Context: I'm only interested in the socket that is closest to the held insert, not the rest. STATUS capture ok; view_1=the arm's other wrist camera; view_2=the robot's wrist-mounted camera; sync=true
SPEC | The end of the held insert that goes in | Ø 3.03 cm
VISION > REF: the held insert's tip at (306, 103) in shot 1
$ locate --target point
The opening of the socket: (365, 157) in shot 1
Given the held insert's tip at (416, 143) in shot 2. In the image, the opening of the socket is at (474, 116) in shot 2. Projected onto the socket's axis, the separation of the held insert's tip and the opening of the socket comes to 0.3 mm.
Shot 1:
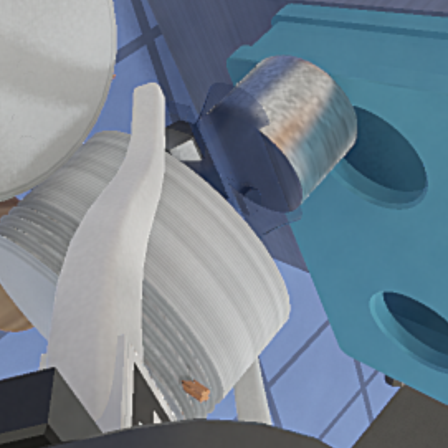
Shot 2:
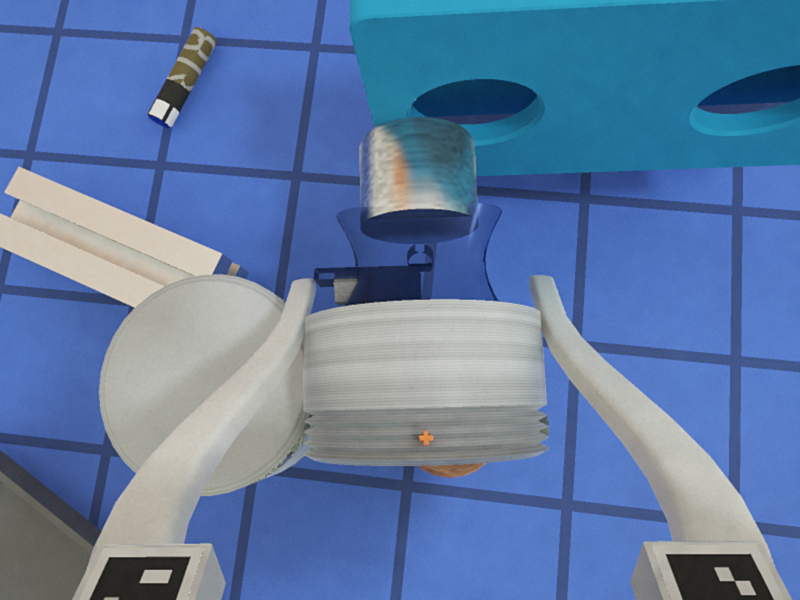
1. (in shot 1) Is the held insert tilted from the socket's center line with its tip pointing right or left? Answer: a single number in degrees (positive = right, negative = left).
-1

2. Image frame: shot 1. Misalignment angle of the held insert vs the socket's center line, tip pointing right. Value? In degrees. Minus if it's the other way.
-1

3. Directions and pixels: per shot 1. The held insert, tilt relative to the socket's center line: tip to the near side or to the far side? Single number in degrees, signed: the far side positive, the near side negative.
-1

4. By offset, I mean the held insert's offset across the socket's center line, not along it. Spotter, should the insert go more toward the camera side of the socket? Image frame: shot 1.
No

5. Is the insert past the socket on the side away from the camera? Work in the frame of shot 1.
No
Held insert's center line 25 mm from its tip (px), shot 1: (243, 168)
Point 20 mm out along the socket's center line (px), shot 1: (317, 211)
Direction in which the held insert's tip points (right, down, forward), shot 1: [0.66, -0.63, 0.42]
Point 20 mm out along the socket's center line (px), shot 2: (477, 195)
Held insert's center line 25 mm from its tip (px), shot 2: (419, 234)
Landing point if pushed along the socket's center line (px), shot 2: (416, 142)
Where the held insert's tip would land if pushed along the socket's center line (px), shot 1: (307, 102)
